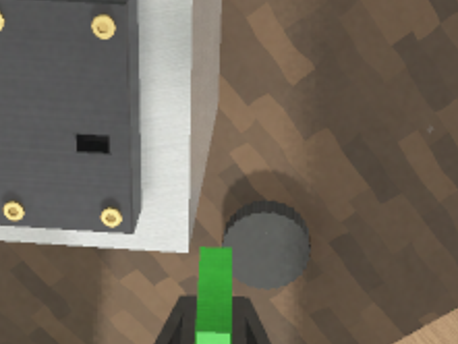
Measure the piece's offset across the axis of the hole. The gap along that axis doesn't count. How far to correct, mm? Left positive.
36.7 mm
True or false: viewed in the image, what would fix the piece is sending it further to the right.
False
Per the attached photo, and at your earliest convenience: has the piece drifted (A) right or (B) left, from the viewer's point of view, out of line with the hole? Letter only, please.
A
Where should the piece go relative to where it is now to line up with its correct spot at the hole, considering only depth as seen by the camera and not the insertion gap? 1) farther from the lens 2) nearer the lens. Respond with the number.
2
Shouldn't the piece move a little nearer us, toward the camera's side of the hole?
Yes
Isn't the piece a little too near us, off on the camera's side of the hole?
No
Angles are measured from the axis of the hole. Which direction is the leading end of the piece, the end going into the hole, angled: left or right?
left
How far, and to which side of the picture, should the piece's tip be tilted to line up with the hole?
4° to the right
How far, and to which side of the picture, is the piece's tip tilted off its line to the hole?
4° to the left
